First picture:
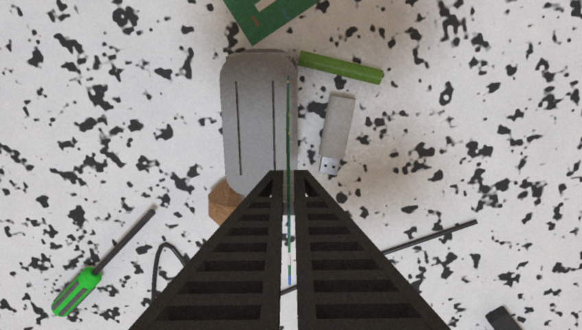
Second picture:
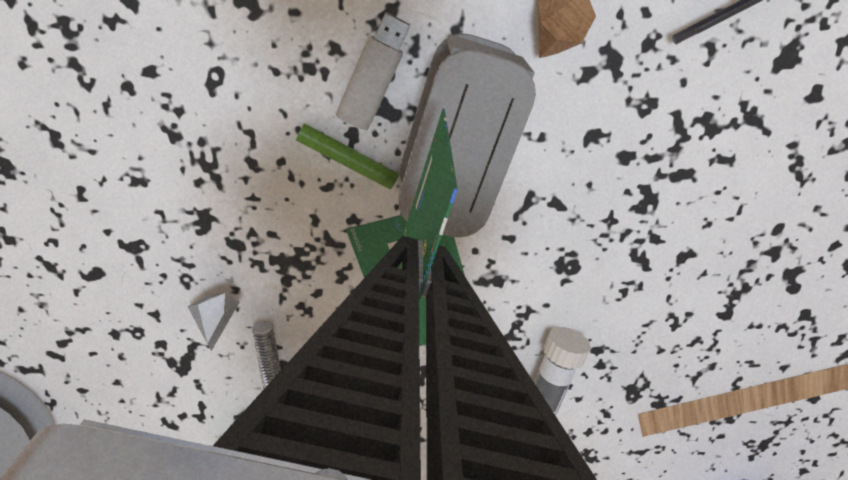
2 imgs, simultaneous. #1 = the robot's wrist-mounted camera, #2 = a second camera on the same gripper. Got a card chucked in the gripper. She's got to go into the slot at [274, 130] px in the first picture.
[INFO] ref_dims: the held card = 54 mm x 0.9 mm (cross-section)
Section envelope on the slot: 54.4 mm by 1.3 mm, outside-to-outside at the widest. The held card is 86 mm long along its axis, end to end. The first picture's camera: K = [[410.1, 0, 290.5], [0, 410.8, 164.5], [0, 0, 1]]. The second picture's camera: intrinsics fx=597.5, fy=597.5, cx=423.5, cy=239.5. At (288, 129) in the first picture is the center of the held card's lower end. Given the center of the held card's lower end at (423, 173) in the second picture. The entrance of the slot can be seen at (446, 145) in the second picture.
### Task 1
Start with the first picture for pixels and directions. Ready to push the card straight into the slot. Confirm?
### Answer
Not yet. Swing the card's tail end 3 degrees up in the image, pivoting on its tip. Move the card 0.0090 m left and 0.0063 m down in the image. Then slide it straight in.
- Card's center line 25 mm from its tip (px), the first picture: (288, 146)
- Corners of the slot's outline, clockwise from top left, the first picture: (271, 82), (274, 82), (275, 173), (273, 173)
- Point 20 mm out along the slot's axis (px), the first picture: (271, 139)
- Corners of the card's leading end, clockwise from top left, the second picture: (441, 111), (443, 112), (406, 231), (404, 230)
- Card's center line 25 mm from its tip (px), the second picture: (423, 197)
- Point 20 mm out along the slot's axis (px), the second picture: (449, 162)
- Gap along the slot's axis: 0.0232 m
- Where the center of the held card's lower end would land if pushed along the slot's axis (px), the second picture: (422, 153)
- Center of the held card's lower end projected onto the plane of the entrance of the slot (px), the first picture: (289, 119)
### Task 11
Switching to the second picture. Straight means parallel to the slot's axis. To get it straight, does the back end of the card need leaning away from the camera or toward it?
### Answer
Away from the camera
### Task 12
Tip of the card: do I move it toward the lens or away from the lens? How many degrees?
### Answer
Toward the lens, 3°
